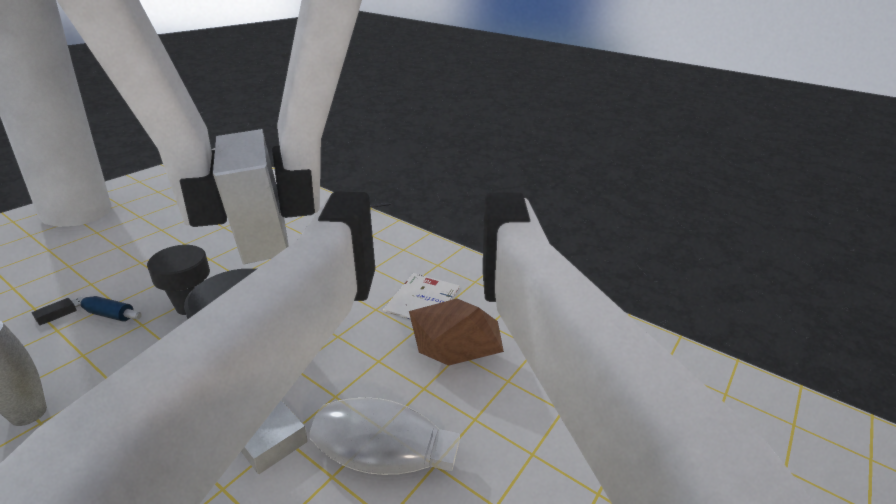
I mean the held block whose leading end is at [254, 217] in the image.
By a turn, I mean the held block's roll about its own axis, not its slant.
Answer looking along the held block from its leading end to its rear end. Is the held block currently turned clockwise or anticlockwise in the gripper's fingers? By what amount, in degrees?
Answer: 6° anticlockwise
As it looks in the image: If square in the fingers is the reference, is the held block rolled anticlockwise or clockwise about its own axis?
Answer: Anticlockwise
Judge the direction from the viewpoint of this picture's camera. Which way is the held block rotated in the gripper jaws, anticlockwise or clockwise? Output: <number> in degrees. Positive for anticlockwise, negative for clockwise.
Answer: 6
